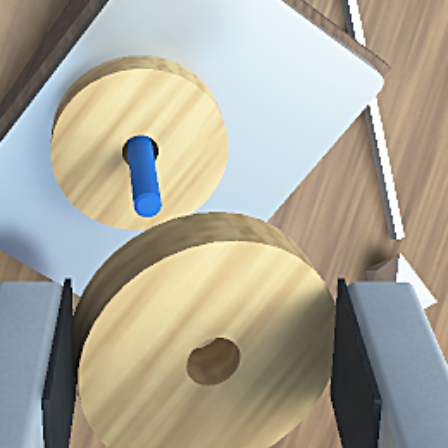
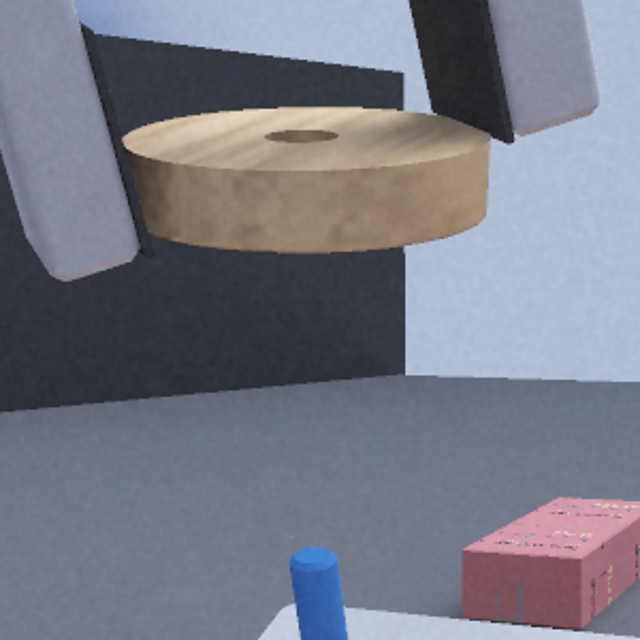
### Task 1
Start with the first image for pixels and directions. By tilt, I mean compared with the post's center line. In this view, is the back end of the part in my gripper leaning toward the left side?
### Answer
No
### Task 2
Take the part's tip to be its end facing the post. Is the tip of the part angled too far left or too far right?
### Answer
Too far left
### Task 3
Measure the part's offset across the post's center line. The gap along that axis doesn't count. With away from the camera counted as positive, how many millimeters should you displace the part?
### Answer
1.9 mm
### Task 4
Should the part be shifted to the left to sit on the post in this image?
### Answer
Yes
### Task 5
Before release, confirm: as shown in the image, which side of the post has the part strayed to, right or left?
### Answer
Right
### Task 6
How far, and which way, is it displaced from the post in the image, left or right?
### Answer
5.4 mm right
